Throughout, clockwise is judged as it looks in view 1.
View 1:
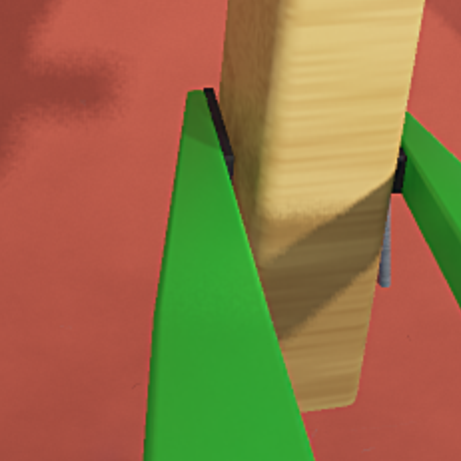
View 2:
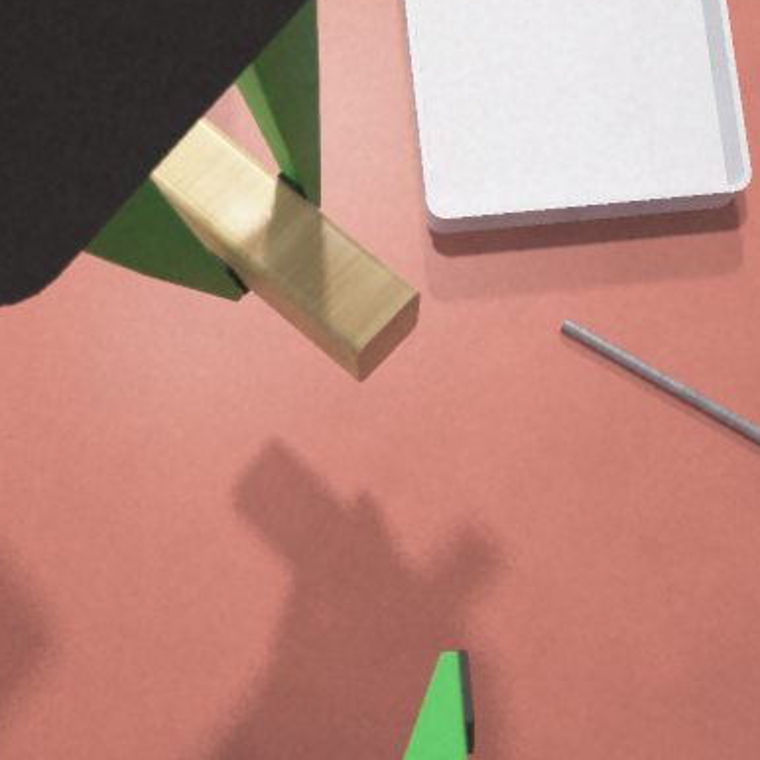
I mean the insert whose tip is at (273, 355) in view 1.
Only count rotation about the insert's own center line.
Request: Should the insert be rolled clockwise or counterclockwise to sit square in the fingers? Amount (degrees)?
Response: clockwise, 10°

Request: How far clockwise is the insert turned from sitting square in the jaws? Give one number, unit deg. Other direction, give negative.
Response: -10

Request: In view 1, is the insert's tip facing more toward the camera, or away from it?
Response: away
